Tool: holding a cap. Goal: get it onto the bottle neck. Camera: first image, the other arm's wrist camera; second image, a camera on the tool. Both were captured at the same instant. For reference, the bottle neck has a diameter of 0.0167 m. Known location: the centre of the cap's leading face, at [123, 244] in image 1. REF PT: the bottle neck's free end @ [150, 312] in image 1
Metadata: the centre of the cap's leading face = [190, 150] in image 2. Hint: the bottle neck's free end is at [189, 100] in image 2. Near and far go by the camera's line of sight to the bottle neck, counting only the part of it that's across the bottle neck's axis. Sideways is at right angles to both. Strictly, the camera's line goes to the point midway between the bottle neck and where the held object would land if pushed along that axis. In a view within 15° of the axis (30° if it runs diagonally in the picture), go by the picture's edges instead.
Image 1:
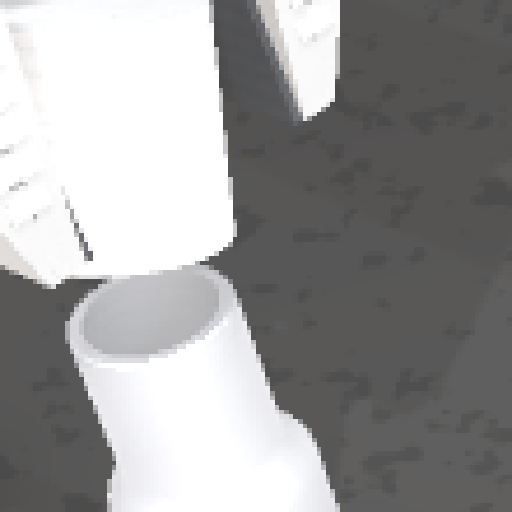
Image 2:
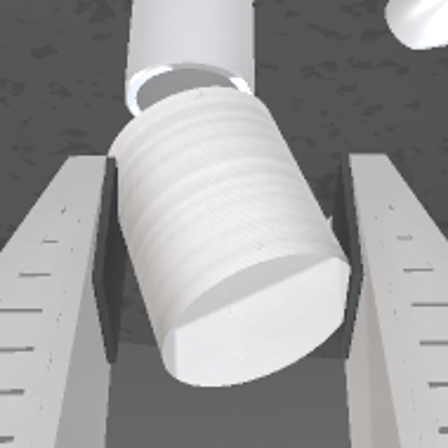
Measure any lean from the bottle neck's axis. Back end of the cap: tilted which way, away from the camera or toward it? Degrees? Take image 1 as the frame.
Away from the camera, 18°
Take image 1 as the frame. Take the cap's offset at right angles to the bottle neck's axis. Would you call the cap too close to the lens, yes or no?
No
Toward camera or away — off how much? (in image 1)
1.1 mm away from the camera.
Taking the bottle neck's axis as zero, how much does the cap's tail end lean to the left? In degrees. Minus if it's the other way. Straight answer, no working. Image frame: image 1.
-13
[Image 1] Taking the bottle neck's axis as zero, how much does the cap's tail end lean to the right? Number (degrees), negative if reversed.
13
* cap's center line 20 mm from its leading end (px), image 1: [100, 51]
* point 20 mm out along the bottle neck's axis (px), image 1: [91, 157]
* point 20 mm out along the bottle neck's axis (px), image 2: [184, 245]
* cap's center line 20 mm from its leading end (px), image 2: [247, 285]
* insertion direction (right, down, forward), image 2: [-0.03, -0.75, 0.66]
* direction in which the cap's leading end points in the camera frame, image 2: [-0.36, -0.59, 0.72]
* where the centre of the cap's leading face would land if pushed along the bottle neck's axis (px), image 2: [192, 95]
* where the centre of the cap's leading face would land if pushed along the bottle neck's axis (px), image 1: [147, 306]
